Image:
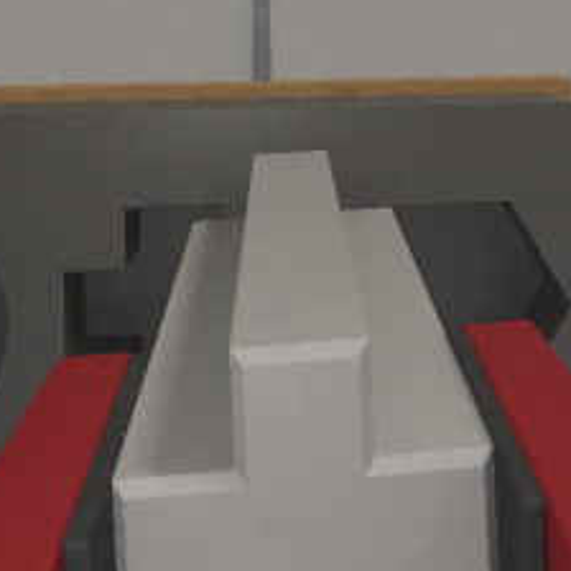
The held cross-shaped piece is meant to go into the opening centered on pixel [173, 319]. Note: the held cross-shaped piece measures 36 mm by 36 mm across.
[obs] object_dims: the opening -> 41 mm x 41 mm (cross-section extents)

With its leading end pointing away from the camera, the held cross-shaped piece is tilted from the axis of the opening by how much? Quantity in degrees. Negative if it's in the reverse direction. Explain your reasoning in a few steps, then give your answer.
If it were straight, the held cross-shaped piece would be seen about 15° from end-on
It's seen about 19° from end-on
Its rear end leans 19 - 15 = 4° farther from the camera, so its leading end points closer to the camera
So: -4
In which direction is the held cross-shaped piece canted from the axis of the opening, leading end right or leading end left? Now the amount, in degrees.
left, 1°
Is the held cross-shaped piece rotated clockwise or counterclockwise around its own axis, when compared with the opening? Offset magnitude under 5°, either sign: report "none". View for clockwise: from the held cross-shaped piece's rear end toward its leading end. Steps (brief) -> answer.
Across its leading end, its midline runs from (203, 254) to (385, 241)
Matched to the opening, that would run from (203, 251) to (385, 244)
So it's rolled about 2° counterclockwise
So: none
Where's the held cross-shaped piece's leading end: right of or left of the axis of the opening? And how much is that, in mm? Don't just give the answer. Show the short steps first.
Leading end at (295, 248), opening at (173, 319)
Gap along the axis ≈ 6.2 mm
Pushed straight in, it lands at (294, 239)
Its miss has a component of 103.0 px right
Scale that way ≈ 5.28 px/mm
Offset = 103.0 / 5.28 = 19.5 mm
So: right, 19.5 mm
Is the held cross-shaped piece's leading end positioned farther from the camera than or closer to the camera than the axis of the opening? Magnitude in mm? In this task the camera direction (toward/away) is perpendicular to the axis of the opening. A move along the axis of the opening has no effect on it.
closer, 18.7 mm
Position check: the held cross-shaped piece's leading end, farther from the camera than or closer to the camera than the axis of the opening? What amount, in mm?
closer, 18.7 mm
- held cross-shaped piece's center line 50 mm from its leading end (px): (301, 377)
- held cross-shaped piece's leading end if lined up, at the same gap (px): (169, 331)
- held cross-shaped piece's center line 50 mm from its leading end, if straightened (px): (297, 353)
